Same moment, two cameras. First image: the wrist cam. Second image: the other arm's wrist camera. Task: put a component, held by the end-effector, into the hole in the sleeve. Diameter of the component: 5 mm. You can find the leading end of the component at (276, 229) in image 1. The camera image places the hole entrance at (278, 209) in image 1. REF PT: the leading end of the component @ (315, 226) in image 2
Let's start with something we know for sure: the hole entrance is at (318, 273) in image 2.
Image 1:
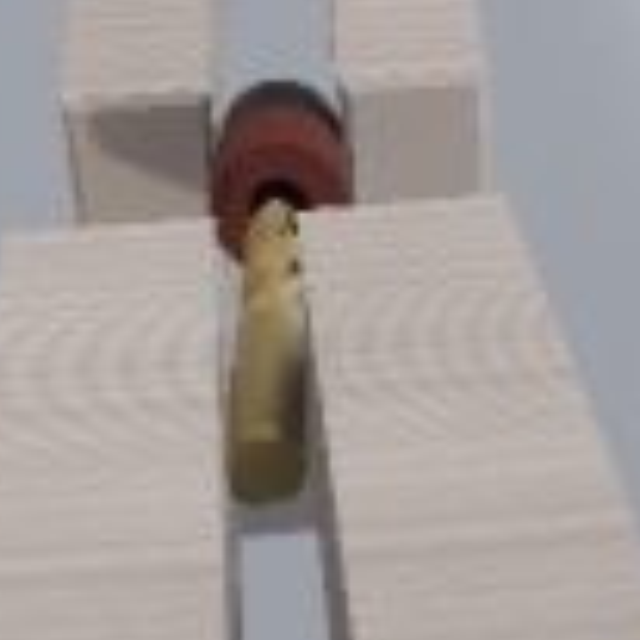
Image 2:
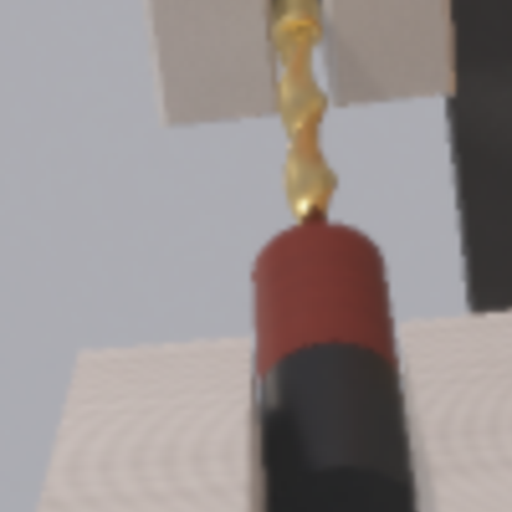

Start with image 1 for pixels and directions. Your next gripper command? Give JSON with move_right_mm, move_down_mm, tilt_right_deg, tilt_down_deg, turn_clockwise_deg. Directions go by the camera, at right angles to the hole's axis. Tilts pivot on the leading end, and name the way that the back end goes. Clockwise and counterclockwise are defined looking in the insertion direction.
{"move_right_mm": 0.1, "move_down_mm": 0.0, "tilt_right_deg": 0, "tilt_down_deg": 0, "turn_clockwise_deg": 0}
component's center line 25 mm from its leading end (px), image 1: (272, 315)
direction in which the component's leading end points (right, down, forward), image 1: [0.09, -0.14, 0.99]
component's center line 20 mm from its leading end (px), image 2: (303, 98)
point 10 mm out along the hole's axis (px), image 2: (312, 202)
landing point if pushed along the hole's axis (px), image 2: (320, 274)
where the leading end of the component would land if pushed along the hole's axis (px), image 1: (277, 210)

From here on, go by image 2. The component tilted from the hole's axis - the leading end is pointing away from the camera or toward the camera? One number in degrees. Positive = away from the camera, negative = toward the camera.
0.0
